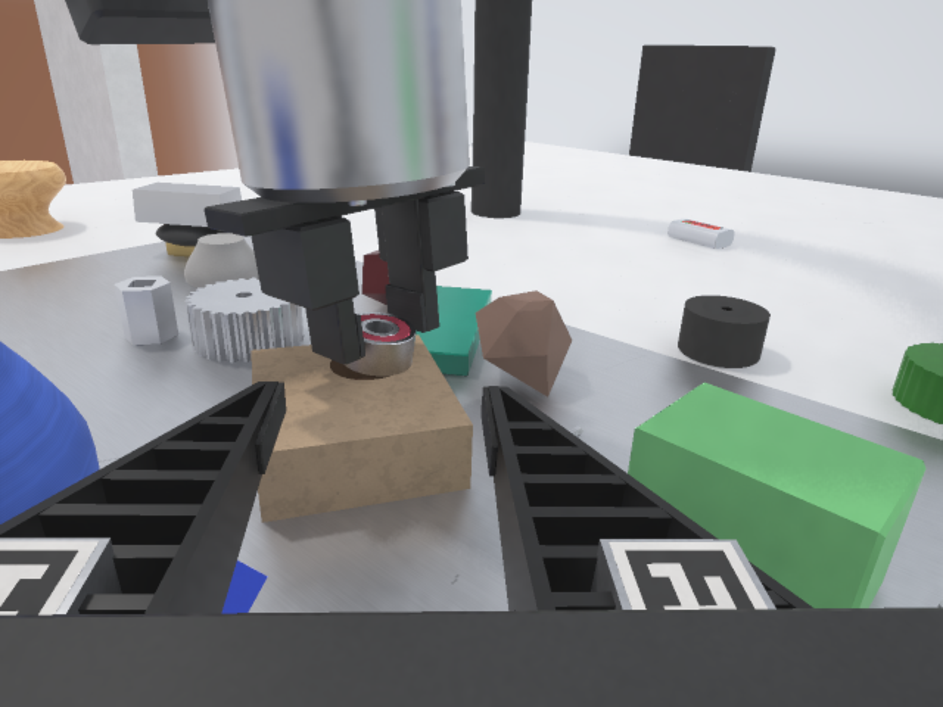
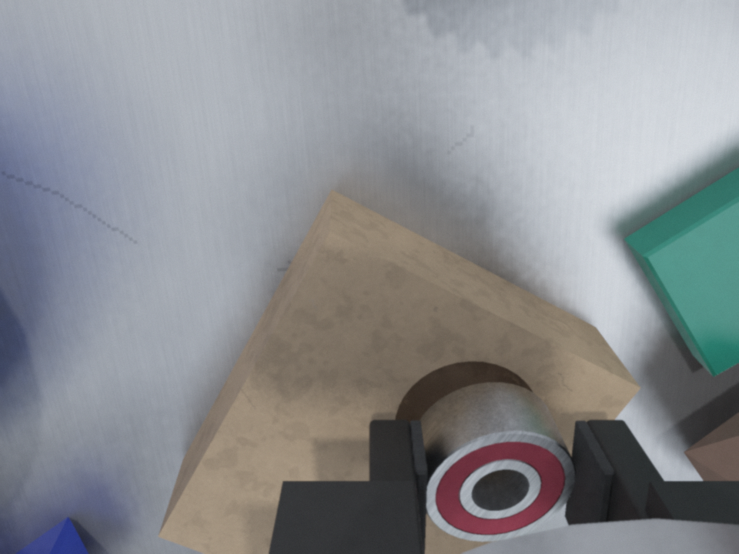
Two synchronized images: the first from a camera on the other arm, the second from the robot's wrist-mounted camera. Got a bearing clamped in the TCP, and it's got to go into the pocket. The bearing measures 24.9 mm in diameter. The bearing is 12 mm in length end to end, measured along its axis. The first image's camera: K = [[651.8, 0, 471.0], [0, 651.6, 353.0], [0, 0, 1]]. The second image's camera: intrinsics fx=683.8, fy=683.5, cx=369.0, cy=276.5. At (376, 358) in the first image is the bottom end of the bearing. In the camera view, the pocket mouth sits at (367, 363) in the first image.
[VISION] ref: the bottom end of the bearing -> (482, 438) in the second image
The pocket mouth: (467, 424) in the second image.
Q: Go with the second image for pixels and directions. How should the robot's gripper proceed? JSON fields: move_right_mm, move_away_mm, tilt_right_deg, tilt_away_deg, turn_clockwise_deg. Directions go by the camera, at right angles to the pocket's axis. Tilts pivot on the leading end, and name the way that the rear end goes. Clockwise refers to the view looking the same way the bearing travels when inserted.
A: {"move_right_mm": -1.9, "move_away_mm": -2.4, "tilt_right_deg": -1, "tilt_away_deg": -8, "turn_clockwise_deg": 0}
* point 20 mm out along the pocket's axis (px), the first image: (365, 308)
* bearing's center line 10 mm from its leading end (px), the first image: (379, 332)
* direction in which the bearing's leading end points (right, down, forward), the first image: [-0.16, 0.88, 0.44]
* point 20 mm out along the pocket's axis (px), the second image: (490, 504)
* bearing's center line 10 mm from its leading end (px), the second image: (497, 481)
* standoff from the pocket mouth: 1.8 mm
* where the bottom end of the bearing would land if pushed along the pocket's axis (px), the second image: (480, 431)
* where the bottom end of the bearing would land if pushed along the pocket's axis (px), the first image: (376, 362)
